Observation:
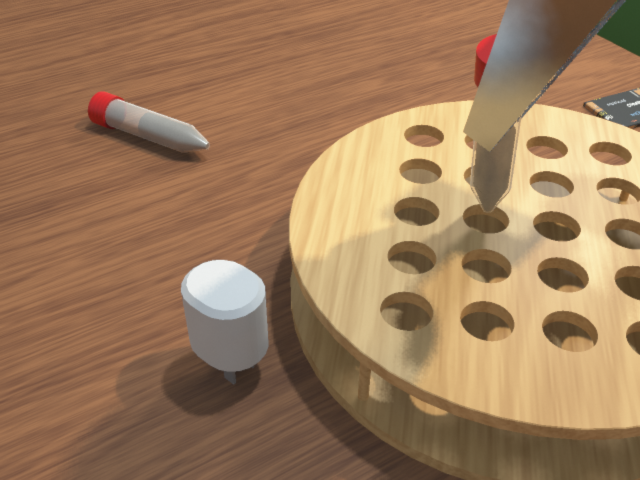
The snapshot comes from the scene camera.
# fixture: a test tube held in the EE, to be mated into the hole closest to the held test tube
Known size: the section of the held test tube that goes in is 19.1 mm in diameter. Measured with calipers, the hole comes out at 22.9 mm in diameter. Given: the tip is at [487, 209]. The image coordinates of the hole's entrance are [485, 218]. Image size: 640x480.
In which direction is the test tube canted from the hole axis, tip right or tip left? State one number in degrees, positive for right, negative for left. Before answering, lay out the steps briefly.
Tip at [487, 209]
30 mm back along its center line: [492, 165]
If it were straight, that would be at [498, 159]
The difference has a component of 4.0 px left
At about 2.22 px/mm, that's 4.0 / 2.22 = 1.8 mm
Its back end leans asin(1.8 / 30) = 3° that way, so its tip points right
=> +3

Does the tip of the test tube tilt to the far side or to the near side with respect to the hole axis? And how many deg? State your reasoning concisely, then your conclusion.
If it were straight, the test tube would be seen about 52° from end-on
It's seen about 43° from end-on
Its back end leans 52 - 43 = 9° to the near side, so its tip points to the far side
=> 9° to the far side

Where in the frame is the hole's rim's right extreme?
[509, 222]

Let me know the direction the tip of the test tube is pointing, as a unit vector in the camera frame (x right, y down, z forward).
[0.10, 0.64, 0.76]

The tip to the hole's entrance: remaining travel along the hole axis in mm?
5.6 mm

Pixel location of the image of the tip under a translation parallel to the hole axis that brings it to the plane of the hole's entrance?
[485, 218]
